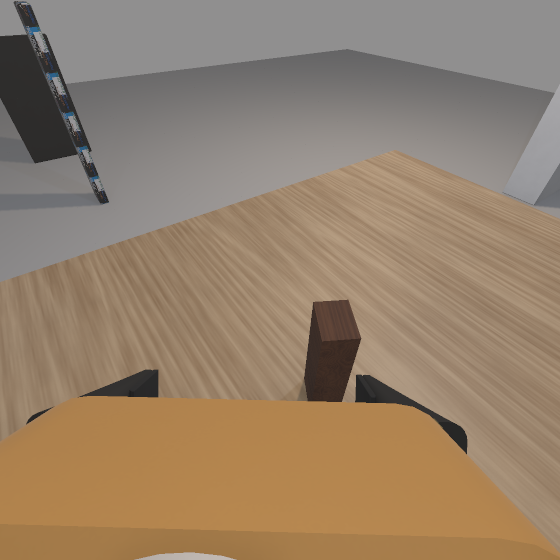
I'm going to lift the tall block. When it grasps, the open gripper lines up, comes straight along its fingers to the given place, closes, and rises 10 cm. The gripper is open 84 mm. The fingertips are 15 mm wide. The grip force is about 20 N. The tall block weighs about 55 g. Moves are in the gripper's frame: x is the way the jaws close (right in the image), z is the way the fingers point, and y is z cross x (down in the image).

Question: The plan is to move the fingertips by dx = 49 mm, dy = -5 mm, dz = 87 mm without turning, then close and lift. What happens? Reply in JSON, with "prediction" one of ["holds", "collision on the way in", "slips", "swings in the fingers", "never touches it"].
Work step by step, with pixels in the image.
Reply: Open fingertips: (277, 332) and (398, 335)
Their height above the table: 94 mm
Way in: clear.
The fingers overlap it by 19 mm from their tips.
Width at the pads: 27 mm
Once gripped, the pads press on it head-on.
Weight: about 55 g
Center of mass: (327, 362)
The pads can hold that.
Answer: {"prediction": "holds"}

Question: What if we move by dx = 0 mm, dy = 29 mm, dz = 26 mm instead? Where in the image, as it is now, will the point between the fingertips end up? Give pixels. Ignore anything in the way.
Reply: (260, 423)

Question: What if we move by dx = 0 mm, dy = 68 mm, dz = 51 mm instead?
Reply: (261, 466)

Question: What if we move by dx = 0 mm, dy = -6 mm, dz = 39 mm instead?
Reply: (262, 349)

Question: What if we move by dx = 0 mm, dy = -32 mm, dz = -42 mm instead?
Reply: (246, 338)
